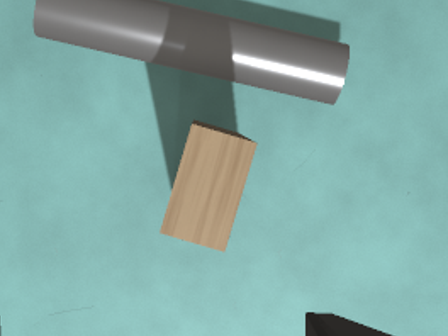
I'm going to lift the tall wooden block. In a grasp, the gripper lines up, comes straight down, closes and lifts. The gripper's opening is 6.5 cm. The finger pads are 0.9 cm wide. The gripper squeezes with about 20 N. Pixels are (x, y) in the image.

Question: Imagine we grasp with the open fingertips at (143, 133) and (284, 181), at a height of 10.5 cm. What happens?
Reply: It's held firmly, and lifts cleanly.
